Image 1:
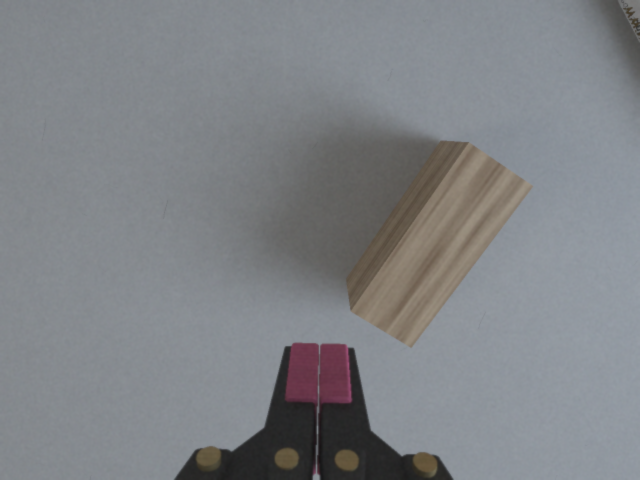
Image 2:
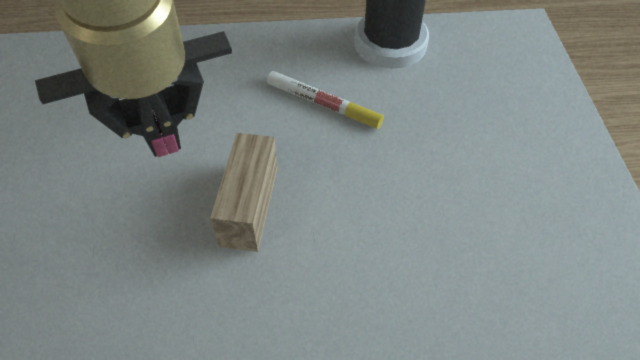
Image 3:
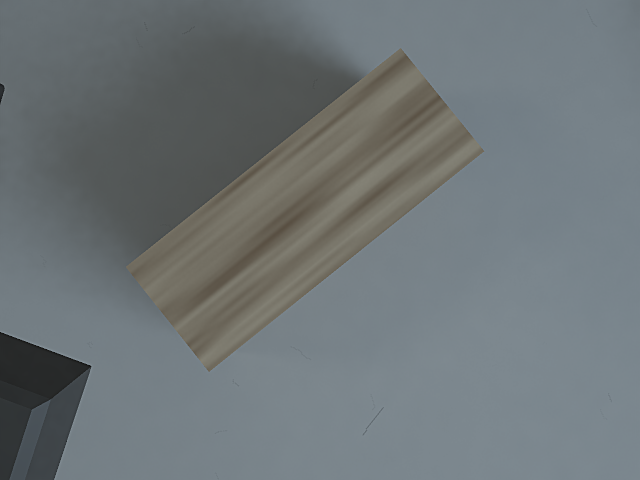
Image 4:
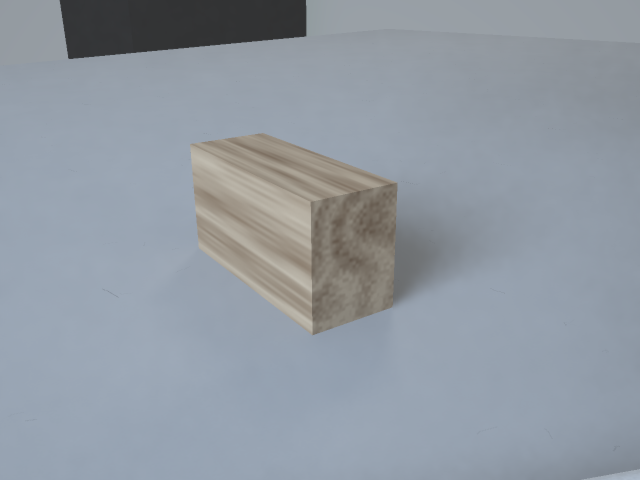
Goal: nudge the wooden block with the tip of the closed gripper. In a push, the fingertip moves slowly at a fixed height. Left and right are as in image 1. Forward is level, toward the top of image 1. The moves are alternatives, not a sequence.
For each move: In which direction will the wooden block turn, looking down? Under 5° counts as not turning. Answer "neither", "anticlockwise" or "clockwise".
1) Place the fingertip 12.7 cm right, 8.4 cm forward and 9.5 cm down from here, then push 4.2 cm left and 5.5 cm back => clockwise
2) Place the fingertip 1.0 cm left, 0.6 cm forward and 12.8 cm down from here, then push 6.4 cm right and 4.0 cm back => anticlockwise
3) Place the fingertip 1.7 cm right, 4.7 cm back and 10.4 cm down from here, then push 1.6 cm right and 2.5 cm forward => neither
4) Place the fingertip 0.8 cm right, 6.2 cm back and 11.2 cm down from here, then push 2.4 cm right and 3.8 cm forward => neither
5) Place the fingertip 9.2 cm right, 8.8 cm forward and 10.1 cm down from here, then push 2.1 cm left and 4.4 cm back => neither
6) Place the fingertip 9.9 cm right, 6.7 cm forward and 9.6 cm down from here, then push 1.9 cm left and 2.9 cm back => neither
